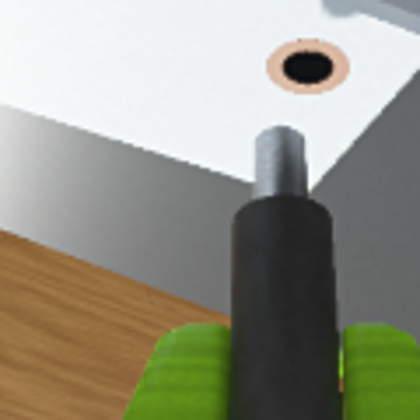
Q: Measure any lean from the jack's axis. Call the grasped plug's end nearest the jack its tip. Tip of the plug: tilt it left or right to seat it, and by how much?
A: Right by 2°
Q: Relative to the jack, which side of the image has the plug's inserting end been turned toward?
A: Left
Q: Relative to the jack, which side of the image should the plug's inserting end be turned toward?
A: Right
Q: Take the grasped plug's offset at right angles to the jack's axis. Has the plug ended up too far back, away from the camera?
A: Yes
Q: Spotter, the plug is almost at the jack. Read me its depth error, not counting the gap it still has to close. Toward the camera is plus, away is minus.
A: -2.0 mm
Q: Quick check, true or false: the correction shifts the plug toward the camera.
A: True
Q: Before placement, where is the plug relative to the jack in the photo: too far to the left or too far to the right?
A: It's too far to the left.
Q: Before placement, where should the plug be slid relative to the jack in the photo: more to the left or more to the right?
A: It should be slid more to the right.
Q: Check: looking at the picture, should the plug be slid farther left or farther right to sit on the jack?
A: Farther right
